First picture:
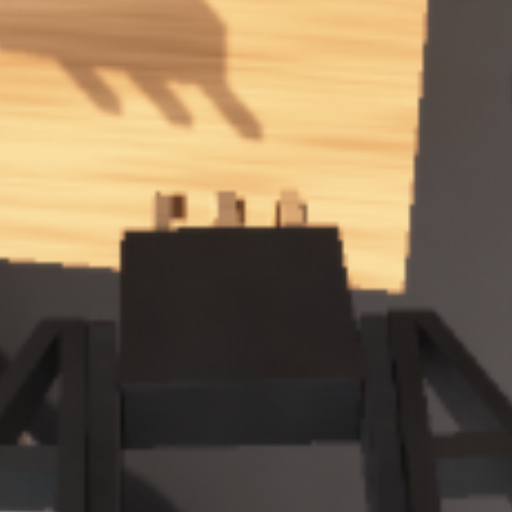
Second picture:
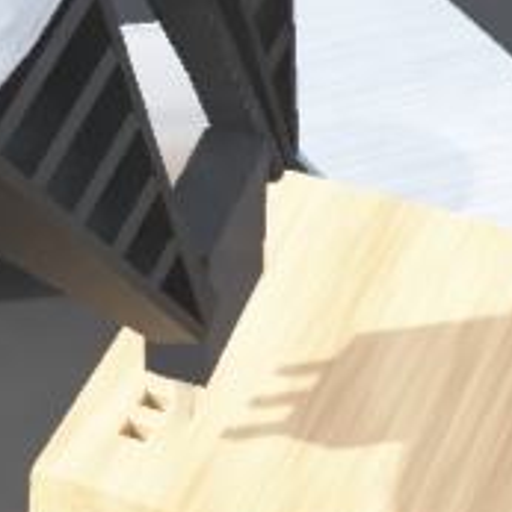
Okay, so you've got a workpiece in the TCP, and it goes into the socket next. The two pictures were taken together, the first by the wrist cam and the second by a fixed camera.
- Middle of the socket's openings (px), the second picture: (156, 399)
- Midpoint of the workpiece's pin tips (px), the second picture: (203, 377)
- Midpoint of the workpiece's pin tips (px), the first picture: (225, 199)
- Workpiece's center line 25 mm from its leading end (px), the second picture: (207, 192)
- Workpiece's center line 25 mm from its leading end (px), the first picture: (241, 412)
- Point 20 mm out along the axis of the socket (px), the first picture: (193, 363)
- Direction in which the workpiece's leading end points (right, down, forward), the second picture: [0.13, 0.72, 0.68]
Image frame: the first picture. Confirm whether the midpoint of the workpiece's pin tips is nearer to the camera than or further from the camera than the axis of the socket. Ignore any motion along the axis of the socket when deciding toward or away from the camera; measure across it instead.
Nearer
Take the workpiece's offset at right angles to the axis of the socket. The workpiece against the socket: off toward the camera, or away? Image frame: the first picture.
toward the camera
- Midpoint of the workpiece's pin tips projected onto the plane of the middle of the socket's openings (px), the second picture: (199, 414)
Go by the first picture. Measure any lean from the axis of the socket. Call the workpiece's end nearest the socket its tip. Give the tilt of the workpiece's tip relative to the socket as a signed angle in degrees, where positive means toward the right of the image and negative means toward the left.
-10°
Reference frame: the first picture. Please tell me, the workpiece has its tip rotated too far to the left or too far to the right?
Too far to the left.
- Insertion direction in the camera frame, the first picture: [0.13, -0.56, 0.82]
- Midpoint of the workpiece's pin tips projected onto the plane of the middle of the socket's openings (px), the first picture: (233, 167)
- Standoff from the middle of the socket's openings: 4.7 mm
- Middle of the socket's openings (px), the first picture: (228, 212)
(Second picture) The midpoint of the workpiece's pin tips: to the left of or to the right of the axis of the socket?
Right
